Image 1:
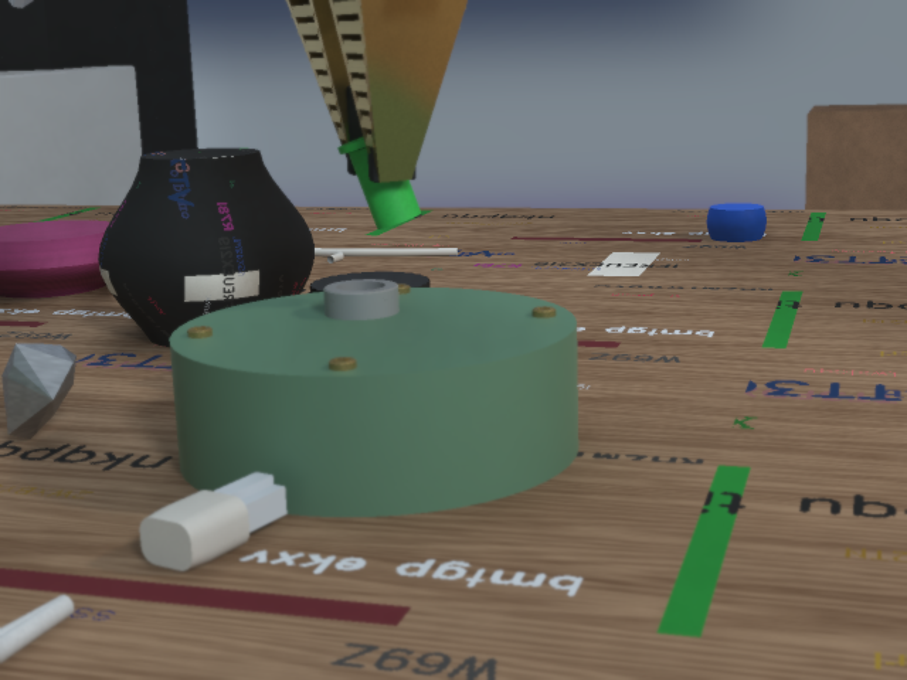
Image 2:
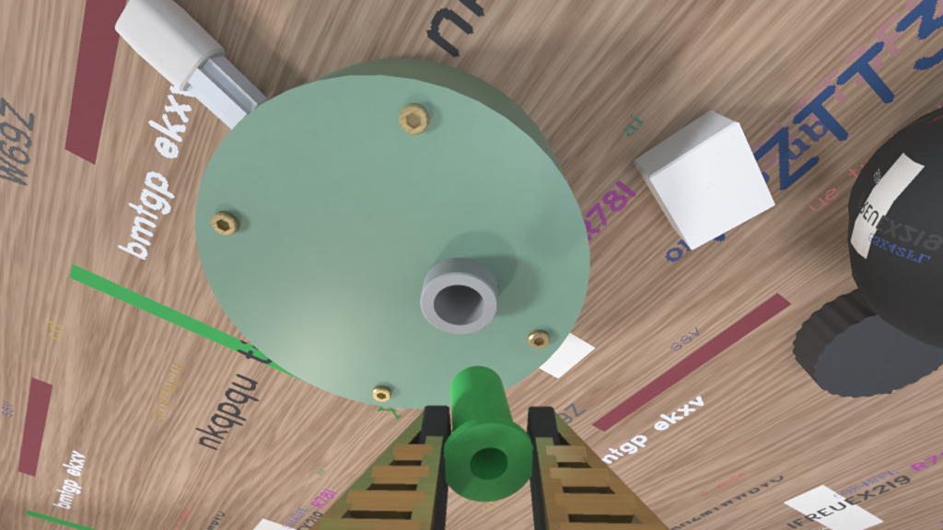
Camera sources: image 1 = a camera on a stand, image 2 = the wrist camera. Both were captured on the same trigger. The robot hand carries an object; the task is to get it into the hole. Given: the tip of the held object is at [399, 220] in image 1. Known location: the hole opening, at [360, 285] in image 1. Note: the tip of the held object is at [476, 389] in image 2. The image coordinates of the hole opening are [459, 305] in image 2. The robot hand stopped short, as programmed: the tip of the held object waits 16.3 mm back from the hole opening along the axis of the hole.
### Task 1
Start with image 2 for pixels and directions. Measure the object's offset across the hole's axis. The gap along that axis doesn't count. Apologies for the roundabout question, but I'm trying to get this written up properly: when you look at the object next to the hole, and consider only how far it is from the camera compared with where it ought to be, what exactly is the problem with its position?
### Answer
It's too far from the camera
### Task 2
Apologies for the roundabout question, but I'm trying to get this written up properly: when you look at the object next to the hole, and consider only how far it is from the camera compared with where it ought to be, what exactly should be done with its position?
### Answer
Move it closer to the camera
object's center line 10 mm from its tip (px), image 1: [386, 186]
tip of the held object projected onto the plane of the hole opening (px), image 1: [401, 278]
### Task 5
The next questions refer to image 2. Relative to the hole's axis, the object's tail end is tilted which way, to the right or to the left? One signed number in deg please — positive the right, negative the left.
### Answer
6
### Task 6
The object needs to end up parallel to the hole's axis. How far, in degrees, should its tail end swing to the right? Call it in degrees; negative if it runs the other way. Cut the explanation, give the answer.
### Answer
-6
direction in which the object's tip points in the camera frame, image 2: [-0.08, -0.26, 0.96]
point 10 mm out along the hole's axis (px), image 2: [456, 331]
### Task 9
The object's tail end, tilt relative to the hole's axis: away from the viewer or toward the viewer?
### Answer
toward
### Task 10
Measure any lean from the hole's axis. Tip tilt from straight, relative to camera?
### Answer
17° away from the camera.
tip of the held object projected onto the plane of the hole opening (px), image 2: [477, 343]
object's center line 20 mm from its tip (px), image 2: [486, 446]
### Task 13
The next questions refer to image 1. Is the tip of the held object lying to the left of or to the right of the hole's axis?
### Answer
right
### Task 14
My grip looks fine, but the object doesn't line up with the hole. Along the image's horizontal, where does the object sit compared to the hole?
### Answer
To the right of it.
